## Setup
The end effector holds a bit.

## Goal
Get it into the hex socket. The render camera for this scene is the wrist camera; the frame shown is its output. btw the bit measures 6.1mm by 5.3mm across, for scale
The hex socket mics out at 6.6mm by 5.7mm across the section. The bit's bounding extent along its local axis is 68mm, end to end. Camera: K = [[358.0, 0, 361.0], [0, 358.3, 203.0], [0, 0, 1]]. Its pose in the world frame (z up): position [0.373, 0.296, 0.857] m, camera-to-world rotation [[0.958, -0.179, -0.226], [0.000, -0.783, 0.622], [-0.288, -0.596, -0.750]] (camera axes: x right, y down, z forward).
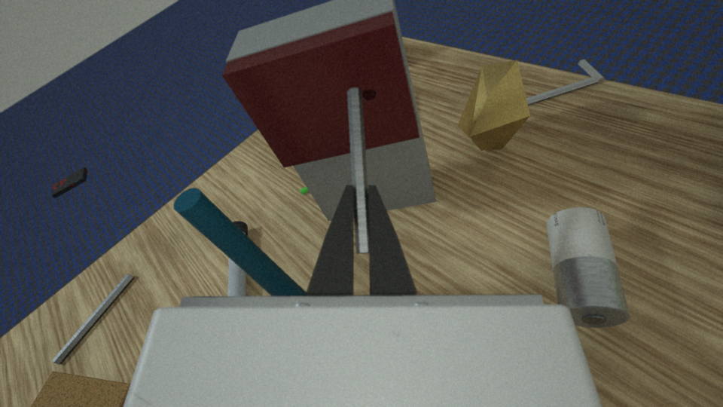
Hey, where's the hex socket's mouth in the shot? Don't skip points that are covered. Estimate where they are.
(369, 95)
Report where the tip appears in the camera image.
(354, 90)
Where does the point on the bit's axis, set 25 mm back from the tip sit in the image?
(357, 147)
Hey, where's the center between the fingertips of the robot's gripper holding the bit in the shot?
(360, 190)
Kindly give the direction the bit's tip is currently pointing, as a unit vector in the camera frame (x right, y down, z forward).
[-0.06, -0.99, 0.15]
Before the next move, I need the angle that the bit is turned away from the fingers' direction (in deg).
26
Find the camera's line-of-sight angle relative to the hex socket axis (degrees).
35
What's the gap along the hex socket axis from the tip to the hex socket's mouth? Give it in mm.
4.1 mm
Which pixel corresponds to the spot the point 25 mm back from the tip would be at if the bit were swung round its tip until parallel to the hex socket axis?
(353, 129)
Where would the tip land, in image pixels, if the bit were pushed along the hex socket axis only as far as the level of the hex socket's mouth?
(354, 84)
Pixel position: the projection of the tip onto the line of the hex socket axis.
(369, 101)
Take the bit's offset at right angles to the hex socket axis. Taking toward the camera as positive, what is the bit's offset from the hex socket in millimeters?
5.5 mm
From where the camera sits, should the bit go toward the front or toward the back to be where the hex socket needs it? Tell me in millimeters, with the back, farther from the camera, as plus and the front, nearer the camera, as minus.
+5.5 mm
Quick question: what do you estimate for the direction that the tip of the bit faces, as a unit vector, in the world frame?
[0.09, 0.87, 0.49]
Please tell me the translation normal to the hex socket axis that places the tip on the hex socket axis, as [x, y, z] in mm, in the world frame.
[4.5, 0.0, -7.1]
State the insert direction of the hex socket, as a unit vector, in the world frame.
[0.00, 1.00, 0.00]
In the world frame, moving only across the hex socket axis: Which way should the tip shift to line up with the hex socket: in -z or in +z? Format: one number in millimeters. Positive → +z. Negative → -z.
-7.1
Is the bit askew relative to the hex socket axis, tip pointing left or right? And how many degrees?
3 degrees left
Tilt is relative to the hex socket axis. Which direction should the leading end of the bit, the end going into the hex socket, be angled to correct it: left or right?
right
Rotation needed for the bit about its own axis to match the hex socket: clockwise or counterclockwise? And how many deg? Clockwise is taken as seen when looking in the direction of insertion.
17 degrees counterclockwise
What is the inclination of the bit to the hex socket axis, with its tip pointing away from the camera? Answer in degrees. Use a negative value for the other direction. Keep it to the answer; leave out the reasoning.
-30
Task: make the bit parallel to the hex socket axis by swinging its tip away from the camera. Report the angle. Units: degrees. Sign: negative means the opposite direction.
30
